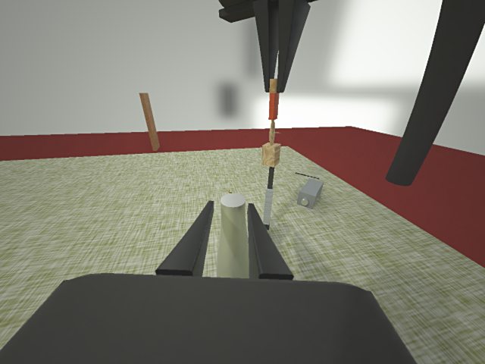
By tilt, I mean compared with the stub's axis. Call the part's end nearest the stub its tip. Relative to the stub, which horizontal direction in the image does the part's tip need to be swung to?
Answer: Left
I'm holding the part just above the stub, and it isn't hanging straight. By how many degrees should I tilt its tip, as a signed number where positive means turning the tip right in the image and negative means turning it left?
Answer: -2.0°
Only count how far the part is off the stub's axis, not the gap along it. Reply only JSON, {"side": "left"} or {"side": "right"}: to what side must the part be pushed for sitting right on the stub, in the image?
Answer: {"side": "right"}
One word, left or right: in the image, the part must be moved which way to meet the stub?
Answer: right
